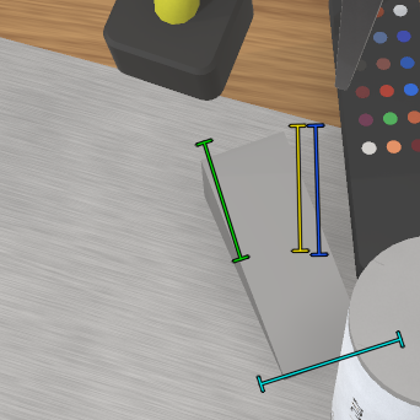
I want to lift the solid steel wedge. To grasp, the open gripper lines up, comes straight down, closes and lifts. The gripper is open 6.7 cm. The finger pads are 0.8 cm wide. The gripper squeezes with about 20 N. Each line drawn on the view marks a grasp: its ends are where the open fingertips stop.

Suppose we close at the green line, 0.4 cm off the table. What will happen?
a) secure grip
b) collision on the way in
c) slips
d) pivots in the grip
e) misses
b
